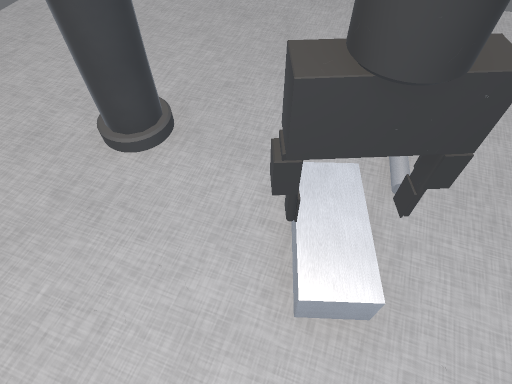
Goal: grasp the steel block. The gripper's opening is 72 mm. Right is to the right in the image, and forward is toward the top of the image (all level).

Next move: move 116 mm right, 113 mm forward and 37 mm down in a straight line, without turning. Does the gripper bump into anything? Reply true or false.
false
